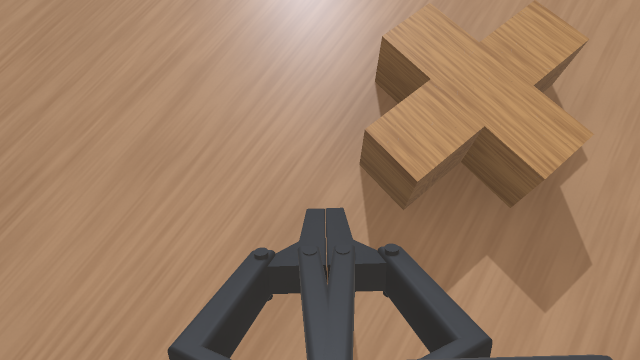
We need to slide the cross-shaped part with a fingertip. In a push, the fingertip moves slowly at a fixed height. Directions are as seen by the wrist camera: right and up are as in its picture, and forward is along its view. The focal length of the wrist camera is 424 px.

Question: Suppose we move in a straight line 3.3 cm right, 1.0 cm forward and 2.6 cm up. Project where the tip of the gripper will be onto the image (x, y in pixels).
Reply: (406, 155)

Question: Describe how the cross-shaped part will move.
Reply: It slides along with almost no turn.
